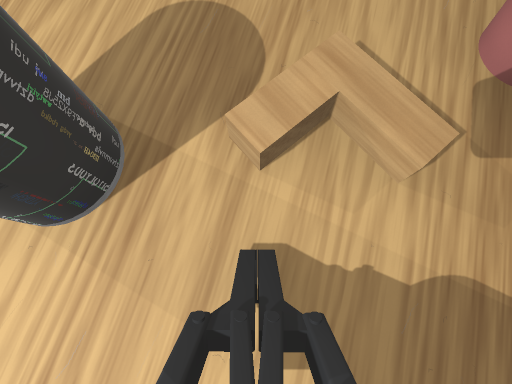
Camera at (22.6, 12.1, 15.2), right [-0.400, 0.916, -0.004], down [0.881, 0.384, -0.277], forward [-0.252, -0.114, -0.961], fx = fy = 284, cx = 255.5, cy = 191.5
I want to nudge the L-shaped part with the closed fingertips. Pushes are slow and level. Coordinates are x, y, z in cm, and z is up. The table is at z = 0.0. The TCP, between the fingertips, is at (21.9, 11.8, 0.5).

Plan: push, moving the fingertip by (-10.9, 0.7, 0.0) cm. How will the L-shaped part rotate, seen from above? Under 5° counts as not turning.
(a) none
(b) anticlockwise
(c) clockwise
a

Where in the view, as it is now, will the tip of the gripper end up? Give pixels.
(341, 91)

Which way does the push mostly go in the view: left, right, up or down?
up

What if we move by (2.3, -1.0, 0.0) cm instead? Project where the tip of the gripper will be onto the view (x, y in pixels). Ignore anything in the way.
(220, 294)

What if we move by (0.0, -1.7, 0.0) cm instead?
(227, 245)

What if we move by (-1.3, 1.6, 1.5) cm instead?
(299, 245)
